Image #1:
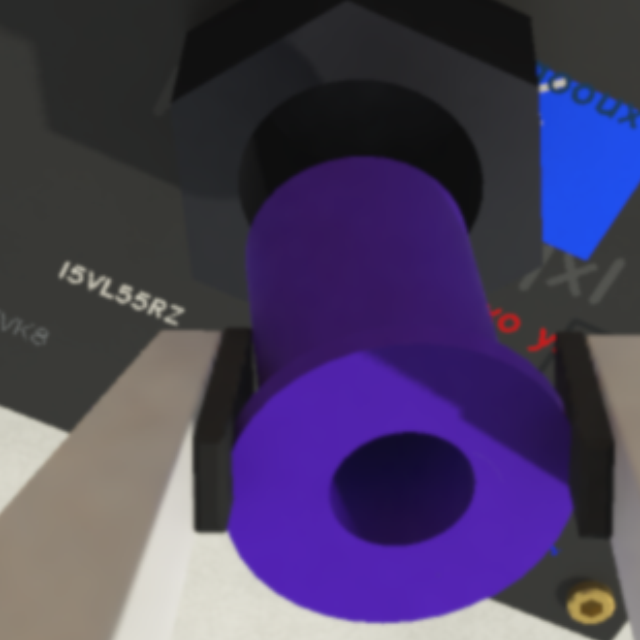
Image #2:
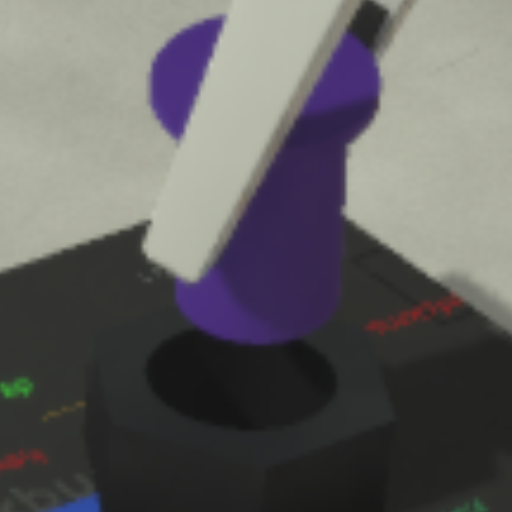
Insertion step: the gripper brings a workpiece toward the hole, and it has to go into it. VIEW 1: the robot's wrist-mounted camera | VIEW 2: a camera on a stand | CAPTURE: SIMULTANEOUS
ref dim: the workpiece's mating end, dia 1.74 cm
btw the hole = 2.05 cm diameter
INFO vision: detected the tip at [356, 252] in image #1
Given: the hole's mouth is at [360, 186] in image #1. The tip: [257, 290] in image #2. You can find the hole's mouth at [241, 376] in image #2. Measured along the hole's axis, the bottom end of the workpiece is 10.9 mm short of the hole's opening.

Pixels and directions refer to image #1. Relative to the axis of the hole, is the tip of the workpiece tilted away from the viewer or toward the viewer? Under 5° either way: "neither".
neither
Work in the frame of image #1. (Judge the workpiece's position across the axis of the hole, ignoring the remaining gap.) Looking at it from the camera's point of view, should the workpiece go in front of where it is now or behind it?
behind
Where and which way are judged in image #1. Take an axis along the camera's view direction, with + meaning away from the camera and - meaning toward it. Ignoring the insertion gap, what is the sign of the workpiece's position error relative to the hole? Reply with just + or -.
-
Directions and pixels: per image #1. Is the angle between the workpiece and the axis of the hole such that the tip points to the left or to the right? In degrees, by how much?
left, 8°
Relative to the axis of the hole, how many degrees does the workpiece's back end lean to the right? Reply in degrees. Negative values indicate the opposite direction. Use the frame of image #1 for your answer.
+8
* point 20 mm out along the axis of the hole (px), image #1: [354, 330]
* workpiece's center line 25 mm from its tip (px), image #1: [397, 463]
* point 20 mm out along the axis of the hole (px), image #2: [257, 214]
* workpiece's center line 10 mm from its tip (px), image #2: [260, 215]
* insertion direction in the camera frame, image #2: [-0.01, 0.82, 0.57]
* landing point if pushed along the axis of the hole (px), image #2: [248, 378]
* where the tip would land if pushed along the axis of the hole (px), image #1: [359, 177]
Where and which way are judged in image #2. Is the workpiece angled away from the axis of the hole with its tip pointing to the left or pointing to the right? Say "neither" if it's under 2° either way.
right
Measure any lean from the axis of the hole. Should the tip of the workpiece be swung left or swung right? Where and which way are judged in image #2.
It should be swung left.
